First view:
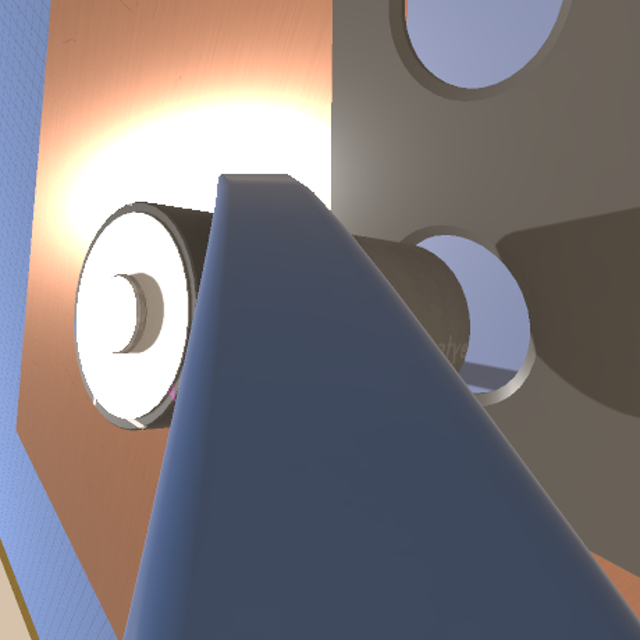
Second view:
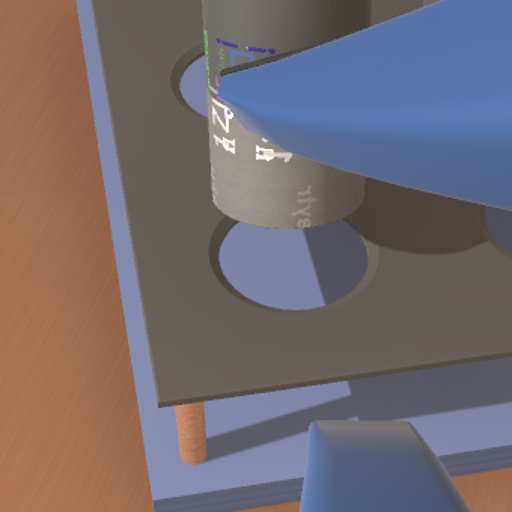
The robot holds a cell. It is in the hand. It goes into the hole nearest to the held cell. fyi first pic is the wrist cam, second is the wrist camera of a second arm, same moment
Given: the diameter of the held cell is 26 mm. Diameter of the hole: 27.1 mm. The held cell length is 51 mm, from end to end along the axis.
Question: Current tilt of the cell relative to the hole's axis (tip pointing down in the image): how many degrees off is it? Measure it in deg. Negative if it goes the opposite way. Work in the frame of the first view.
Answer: 13
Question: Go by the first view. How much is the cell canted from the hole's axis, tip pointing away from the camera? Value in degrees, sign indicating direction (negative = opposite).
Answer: 10
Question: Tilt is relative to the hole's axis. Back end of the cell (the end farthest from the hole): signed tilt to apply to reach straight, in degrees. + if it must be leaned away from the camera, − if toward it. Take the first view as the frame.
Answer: 10°
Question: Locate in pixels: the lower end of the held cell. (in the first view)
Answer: (395, 325)
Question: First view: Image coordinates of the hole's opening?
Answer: (449, 316)
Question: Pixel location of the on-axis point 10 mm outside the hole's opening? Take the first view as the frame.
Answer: (409, 331)
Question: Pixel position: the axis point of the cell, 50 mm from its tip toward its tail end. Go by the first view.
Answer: (125, 314)
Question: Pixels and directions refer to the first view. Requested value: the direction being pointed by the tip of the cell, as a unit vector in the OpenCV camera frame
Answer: [0.79, 0.08, 0.61]
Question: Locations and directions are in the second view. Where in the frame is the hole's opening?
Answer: (293, 250)
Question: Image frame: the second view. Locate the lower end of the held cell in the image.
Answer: (288, 195)
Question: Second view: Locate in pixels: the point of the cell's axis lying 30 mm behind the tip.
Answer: (287, 15)
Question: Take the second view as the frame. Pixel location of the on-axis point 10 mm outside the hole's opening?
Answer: (295, 208)
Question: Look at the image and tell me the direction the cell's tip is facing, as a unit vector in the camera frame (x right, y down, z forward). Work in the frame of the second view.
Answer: [0.01, 0.78, 0.62]
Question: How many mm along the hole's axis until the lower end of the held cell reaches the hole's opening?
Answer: 12 mm
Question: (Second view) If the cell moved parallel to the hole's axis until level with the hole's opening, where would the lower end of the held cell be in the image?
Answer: (286, 246)
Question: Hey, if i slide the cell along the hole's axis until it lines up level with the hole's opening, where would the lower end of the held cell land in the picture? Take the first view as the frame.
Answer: (444, 308)
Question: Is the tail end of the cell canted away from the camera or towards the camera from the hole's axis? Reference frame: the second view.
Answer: away
